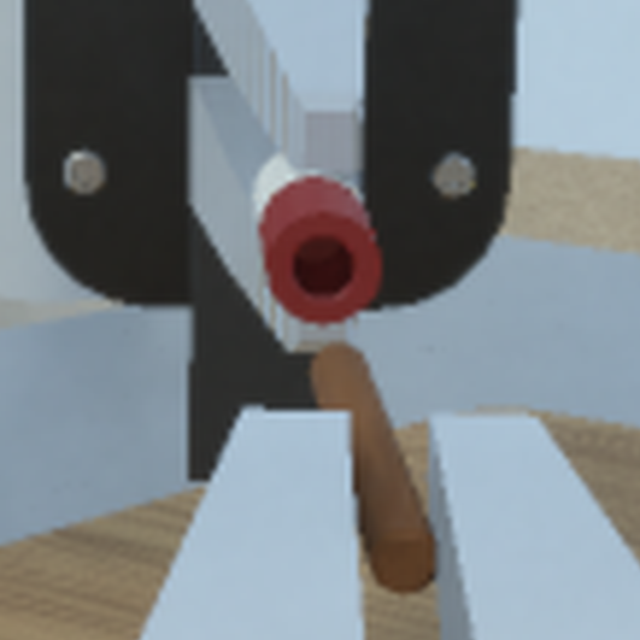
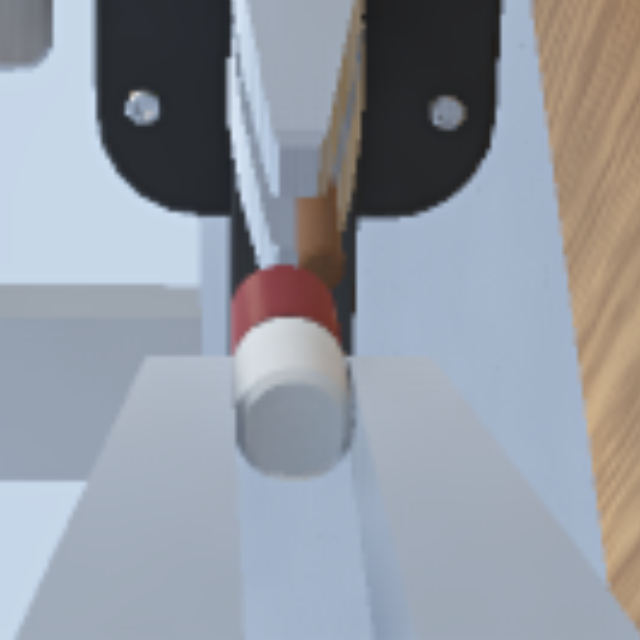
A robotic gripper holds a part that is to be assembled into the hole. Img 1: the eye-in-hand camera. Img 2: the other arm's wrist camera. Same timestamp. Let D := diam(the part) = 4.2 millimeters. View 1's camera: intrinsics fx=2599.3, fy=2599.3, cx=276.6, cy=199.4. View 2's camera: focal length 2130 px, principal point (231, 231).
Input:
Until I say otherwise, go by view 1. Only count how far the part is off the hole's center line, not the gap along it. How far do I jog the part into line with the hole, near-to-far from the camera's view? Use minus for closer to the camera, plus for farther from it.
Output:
-4 mm

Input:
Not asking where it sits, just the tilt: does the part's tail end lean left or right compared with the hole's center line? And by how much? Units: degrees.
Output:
2° right

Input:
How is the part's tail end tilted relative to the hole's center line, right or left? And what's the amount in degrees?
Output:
2° right

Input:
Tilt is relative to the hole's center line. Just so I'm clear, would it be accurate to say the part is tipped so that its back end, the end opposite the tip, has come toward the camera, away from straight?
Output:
No
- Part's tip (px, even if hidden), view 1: (338, 368)
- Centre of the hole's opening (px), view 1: (323, 268)
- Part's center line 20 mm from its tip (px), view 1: (373, 469)
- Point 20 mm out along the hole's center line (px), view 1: (342, 342)
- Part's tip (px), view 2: (321, 270)
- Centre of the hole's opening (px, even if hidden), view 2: (282, 315)
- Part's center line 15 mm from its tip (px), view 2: (318, 230)
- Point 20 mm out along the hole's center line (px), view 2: (275, 245)
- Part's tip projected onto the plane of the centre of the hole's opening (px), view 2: (329, 318)
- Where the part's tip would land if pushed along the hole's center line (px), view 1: (326, 318)
